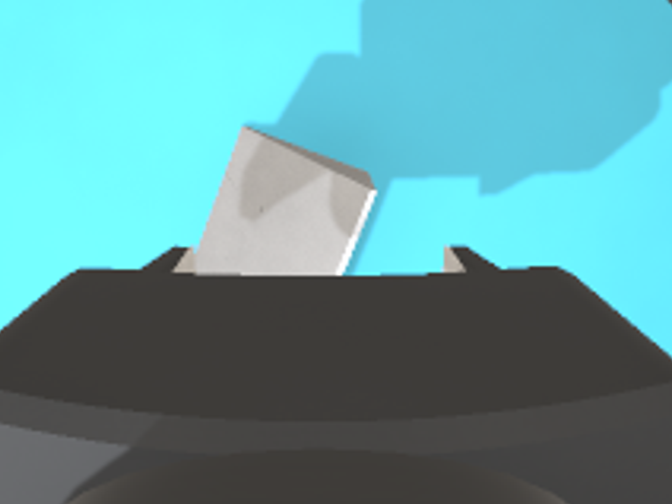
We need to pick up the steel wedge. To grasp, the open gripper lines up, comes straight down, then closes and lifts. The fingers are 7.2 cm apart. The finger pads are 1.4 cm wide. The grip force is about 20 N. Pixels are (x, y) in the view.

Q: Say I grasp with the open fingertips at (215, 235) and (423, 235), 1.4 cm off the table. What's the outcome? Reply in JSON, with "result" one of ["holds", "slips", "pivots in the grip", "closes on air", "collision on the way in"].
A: {"result": "slips"}
